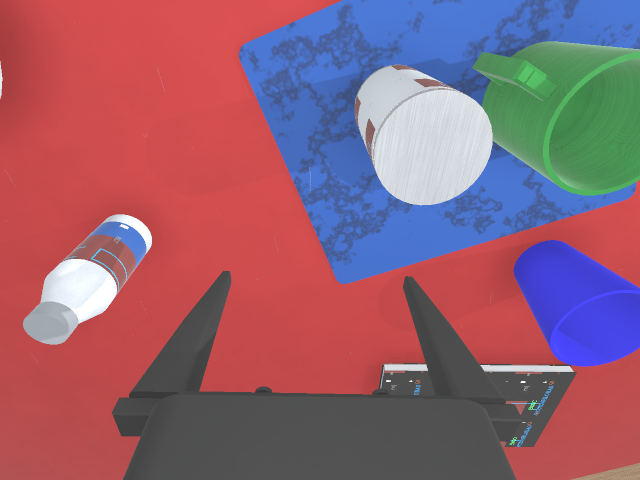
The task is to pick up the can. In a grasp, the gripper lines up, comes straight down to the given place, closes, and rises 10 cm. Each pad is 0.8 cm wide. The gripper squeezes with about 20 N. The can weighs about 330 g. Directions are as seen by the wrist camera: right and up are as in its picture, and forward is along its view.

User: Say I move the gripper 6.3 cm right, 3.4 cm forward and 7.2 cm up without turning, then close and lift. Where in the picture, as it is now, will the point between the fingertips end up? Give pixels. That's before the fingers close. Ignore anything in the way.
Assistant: (427, 150)

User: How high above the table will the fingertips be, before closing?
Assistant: 11.4 cm

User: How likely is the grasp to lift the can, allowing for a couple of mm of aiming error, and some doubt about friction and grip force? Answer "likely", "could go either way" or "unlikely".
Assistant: likely
